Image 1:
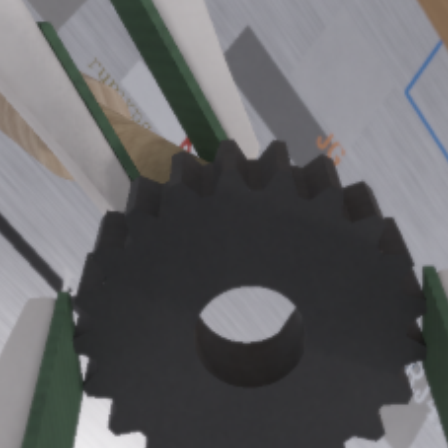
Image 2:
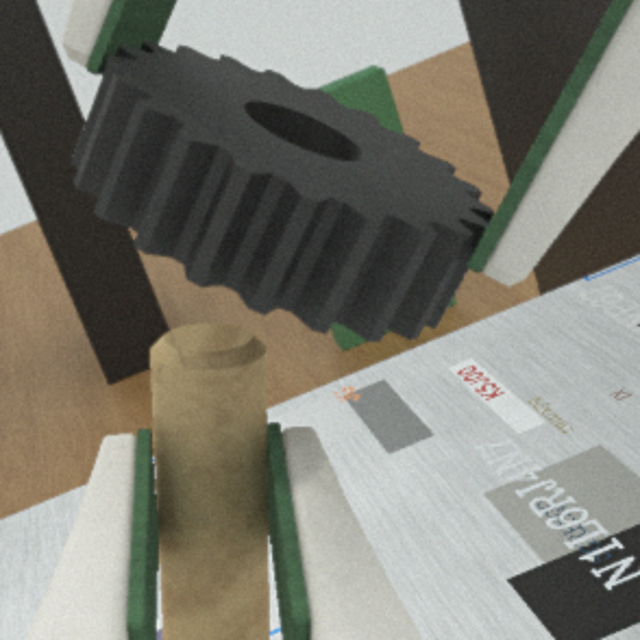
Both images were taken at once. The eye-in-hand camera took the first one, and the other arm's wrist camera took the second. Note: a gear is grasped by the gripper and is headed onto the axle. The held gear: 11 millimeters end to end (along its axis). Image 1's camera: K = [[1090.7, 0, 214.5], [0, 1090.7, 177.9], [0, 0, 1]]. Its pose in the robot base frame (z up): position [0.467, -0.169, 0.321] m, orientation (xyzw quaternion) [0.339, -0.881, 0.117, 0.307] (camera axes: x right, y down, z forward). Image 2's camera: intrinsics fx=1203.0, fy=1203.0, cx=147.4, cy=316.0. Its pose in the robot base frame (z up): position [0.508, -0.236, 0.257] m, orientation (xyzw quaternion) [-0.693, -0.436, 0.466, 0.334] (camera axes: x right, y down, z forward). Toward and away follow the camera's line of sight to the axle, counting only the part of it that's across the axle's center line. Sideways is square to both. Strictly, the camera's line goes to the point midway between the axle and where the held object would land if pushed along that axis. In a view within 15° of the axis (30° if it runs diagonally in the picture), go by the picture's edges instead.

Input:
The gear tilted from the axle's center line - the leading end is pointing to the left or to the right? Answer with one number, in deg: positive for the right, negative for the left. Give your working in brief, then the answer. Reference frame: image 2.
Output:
Leading end at (258, 229)
10 mm back along its center line: (298, 141)
If it were straight, that would be at (257, 131)
The difference has a component of 41.0 px to the right
At about 10.21 px/mm, that's 41.0 / 10.21 = 4.0 mm
Its rear end leans asin(4.0 / 10) = 24° that way, so its leading end points to the left
Final answer: -24
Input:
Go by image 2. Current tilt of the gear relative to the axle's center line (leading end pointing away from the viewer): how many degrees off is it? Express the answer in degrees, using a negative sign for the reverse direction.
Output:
8
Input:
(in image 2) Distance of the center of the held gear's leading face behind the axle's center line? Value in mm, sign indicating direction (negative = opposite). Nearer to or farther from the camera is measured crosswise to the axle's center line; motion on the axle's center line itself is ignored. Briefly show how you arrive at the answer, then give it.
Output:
Image 2: leading end at (258, 229), axle at (207, 336)
Image 1: leading end at (247, 295), axle at (237, 230)
Let g be the gap along the axis, d the offset away from image 2's camera, and s the offset to the right in image 2
s ≈ 5.4 mm
In image 2 it looks 10.7 mm out along the axis: 0.95 g + 0.32 d - 0.01 s = 10.7
In image 1 it looks 5.4 mm out along the axis: 0.52 g + 0.76 d - 0.4 s = 5.4
Solving: g = 10.4 mm, d = 2.9 mm
Final answer: 2.9
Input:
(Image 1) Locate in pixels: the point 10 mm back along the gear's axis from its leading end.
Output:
(249, 333)
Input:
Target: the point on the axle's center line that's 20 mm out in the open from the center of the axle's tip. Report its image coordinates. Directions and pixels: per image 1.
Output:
(313, 279)
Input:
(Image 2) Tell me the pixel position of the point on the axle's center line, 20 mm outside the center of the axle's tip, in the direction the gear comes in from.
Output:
(202, 142)
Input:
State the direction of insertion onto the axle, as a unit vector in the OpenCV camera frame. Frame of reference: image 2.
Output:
[0.04, 0.95, 0.31]
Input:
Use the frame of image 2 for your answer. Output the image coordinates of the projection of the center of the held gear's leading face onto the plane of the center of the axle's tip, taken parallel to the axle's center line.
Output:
(260, 327)
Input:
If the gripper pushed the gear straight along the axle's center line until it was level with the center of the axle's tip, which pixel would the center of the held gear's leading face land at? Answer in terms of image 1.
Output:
(211, 269)
